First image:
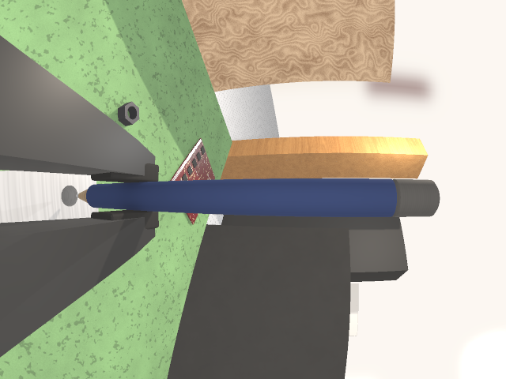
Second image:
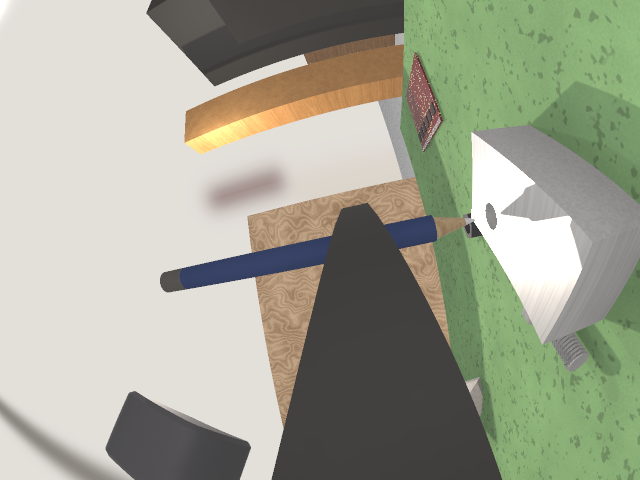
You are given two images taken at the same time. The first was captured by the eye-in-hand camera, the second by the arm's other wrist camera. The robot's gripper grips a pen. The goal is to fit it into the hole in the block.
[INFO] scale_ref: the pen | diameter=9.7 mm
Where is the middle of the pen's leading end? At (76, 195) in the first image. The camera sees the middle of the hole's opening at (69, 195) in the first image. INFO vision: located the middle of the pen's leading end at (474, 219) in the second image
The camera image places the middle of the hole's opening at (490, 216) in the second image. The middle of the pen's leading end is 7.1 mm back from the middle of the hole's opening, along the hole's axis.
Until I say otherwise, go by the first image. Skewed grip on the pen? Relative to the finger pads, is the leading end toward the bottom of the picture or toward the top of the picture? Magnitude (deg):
0°

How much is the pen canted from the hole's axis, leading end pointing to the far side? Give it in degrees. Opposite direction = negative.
0
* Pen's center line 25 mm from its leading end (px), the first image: (106, 196)
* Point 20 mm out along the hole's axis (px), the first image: (90, 195)
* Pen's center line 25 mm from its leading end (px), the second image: (411, 232)
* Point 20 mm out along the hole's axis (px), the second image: (442, 226)
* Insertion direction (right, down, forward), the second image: [0.96, -0.20, -0.20]
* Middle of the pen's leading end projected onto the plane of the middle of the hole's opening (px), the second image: (490, 216)
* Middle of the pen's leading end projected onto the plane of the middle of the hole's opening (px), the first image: (69, 195)
